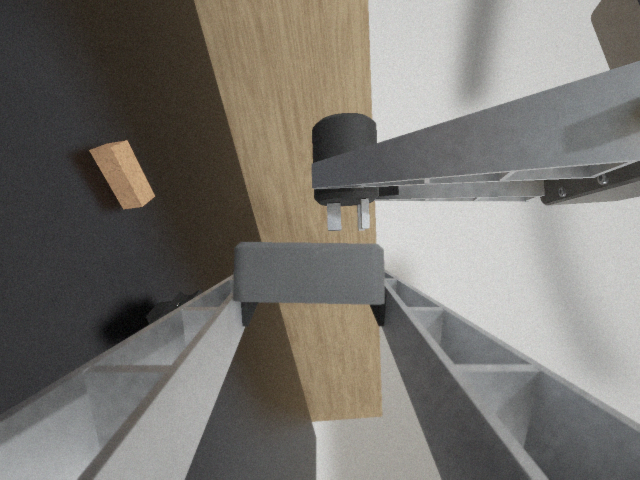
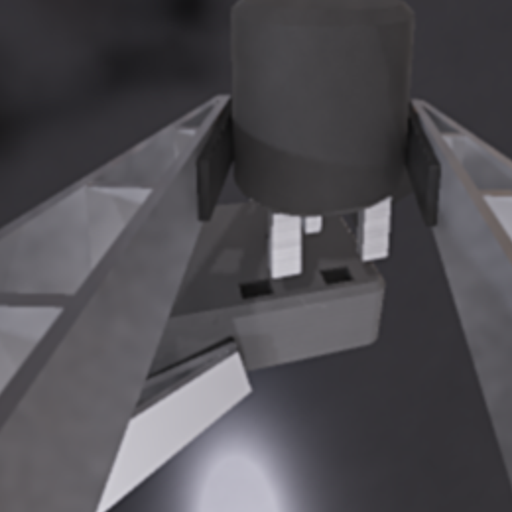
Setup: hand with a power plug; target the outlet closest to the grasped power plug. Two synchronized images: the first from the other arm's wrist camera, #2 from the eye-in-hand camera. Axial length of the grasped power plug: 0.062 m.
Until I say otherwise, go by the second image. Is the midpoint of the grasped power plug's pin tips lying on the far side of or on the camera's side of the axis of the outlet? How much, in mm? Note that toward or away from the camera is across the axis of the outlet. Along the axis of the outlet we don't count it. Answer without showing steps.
7.9 mm to the camera's side
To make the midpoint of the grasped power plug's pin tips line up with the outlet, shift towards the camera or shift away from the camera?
away
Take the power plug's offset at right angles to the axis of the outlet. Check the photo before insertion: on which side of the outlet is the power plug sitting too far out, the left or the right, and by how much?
The right, 7.4 mm
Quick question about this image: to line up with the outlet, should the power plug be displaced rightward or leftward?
It should be displaced leftward.
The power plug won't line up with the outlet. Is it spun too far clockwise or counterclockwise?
It's spun 2° too far clockwise.
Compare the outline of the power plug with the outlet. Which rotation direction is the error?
Clockwise
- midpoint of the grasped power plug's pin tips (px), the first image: (347, 230)
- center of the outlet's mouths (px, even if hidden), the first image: (330, 250)
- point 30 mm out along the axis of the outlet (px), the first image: (330, 199)
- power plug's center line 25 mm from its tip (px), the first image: (345, 188)
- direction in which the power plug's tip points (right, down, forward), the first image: [0.03, 1.00, -0.02]
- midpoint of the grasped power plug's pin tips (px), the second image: (317, 241)
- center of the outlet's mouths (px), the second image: (287, 258)
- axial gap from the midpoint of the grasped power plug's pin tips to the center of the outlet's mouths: 12.0 mm
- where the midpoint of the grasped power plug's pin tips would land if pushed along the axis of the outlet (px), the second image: (312, 280)
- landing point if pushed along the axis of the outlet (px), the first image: (347, 250)
